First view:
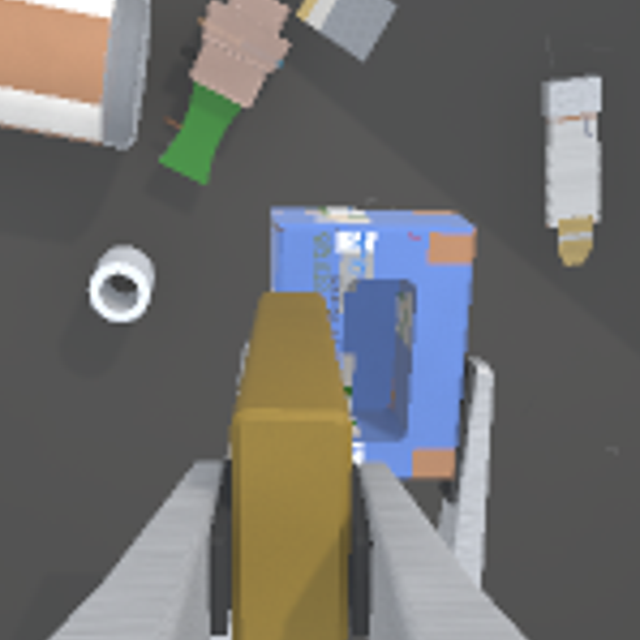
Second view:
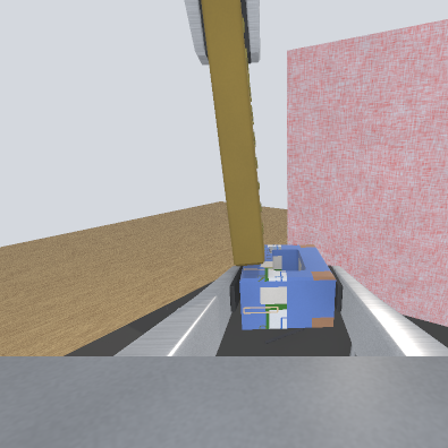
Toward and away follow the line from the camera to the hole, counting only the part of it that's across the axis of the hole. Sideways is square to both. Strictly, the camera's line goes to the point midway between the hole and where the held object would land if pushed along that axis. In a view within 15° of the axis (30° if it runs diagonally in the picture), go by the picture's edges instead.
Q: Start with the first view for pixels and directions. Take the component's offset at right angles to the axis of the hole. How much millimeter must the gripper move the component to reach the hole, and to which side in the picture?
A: 21.3 mm to the right
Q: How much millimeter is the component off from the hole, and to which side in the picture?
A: 21.3 mm to the left
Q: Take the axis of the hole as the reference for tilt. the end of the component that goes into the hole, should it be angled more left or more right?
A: left
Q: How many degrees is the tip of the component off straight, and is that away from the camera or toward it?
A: 5.8°, away from the camera
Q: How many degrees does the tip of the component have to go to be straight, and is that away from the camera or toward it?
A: 5.8°, toward the camera
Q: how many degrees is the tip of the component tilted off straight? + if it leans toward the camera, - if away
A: -5.8°
